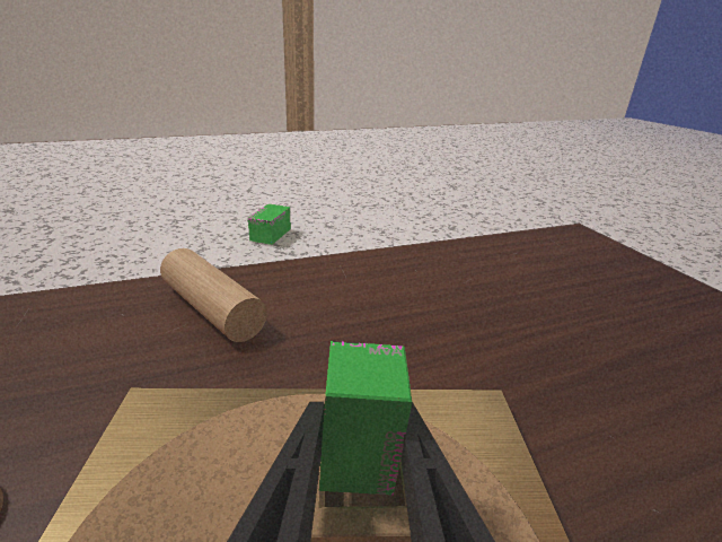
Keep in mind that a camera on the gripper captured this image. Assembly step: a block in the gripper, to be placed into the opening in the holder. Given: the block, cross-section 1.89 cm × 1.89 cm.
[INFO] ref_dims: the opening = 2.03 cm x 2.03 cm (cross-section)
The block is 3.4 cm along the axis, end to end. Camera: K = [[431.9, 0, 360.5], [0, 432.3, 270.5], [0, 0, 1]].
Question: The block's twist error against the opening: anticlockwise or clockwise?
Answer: The twist error is clockwise.

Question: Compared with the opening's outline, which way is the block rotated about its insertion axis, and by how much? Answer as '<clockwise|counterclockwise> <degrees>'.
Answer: clockwise 2

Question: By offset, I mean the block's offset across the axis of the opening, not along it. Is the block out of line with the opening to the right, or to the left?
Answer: left

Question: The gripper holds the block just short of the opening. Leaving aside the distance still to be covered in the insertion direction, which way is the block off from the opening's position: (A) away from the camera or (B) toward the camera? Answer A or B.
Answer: A

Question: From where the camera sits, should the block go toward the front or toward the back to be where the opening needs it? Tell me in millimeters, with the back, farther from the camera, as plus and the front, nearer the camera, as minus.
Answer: -1 mm

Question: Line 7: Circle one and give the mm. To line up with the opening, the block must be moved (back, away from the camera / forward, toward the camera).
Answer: Forward, toward the camera, 1 mm

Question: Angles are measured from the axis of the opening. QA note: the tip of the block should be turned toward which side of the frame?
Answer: Right

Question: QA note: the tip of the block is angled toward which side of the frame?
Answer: Left
